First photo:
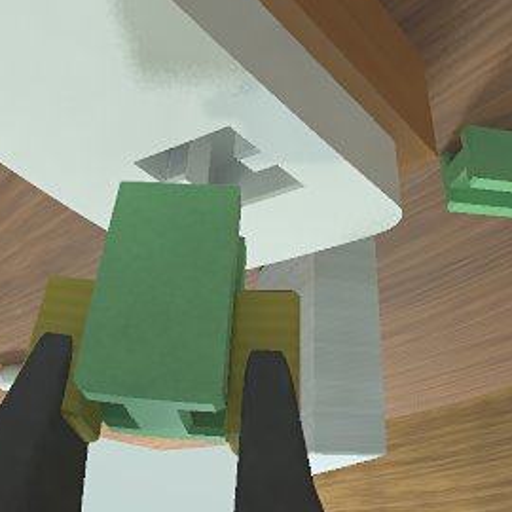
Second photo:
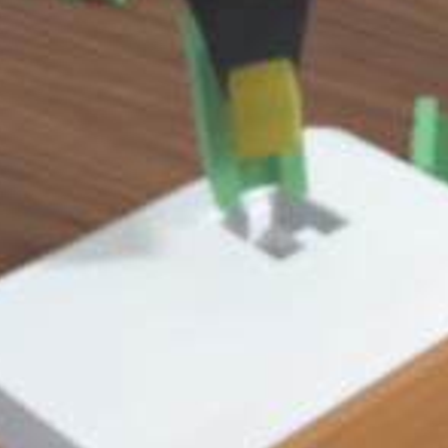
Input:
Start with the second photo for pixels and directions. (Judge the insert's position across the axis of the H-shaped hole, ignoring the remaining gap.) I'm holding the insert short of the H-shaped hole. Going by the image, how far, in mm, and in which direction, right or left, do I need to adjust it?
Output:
4 mm, right
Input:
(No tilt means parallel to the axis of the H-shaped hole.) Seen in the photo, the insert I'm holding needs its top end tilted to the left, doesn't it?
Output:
No
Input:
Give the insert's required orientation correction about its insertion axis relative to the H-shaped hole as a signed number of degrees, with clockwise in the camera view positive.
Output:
-33.5°
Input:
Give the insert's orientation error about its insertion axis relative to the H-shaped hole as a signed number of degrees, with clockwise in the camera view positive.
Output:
33.5°
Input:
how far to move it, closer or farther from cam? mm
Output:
farther, 4 mm
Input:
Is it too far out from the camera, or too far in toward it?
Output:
Too far in toward the camera, 4 mm.
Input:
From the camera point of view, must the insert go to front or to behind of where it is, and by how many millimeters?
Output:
To behind, 4 mm
